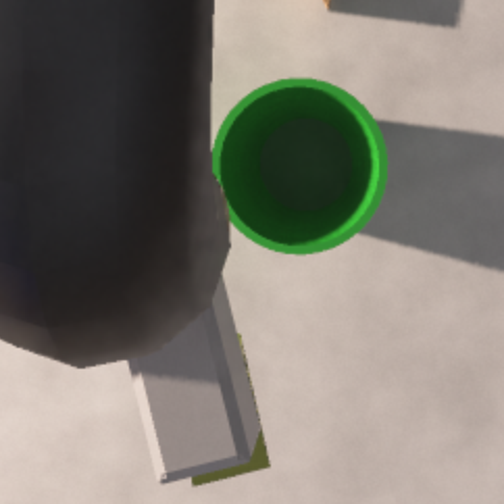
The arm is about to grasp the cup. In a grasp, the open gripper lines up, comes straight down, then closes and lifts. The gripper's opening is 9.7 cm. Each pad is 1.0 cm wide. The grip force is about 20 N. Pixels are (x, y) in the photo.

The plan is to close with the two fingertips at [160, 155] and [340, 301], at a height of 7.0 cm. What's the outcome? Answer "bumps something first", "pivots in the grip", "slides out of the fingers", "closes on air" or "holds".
slides out of the fingers
